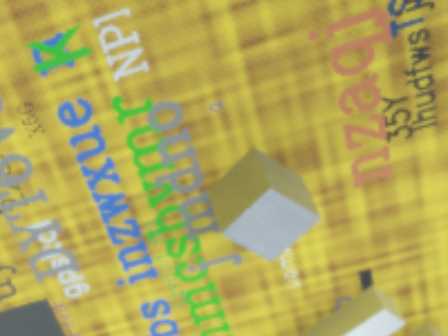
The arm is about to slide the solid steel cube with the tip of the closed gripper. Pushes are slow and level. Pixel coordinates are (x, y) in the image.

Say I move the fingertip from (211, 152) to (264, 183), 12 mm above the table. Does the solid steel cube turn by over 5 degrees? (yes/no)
yes
